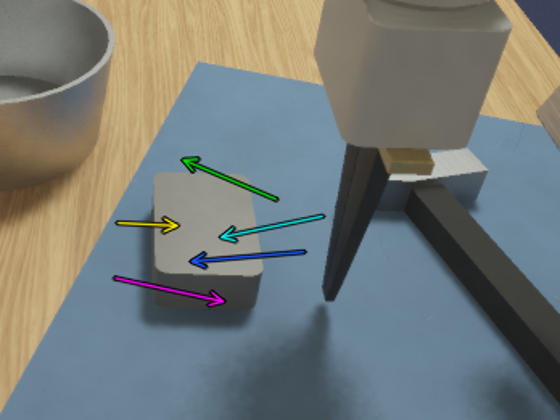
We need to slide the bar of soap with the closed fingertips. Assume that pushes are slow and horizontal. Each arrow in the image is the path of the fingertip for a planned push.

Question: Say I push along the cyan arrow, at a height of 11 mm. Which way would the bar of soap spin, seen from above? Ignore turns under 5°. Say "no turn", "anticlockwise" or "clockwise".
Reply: no turn
